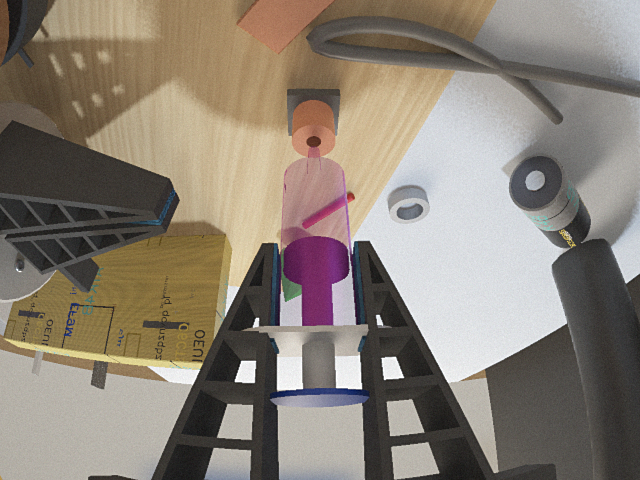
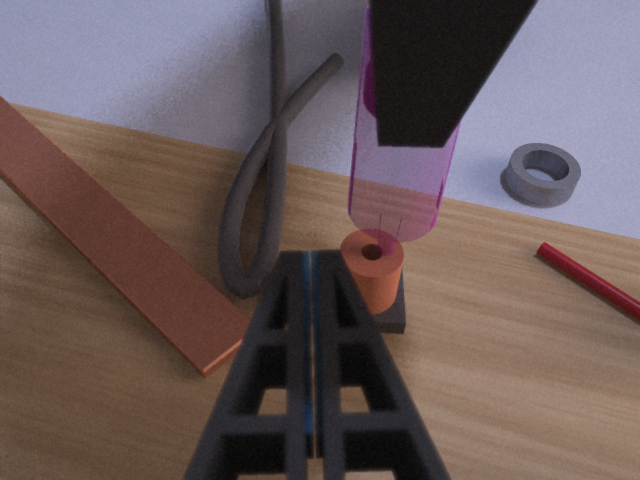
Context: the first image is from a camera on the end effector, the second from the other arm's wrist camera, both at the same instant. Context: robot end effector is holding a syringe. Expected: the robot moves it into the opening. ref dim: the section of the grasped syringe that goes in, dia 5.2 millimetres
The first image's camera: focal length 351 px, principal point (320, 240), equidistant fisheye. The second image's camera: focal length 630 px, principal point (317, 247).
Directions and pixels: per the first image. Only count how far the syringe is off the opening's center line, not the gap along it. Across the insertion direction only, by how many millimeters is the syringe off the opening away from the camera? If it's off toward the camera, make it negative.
+3.4 mm
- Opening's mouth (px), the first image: (313, 141)
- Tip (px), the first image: (313, 150)
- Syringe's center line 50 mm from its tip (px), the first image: (316, 266)
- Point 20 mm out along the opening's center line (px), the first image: (314, 180)
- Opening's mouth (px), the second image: (371, 252)
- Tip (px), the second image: (385, 249)
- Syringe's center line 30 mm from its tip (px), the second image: (400, 160)
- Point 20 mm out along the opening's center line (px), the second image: (379, 196)
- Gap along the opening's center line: 1.1 mm
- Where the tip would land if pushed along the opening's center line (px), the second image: (384, 252)
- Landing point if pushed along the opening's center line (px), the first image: (313, 148)
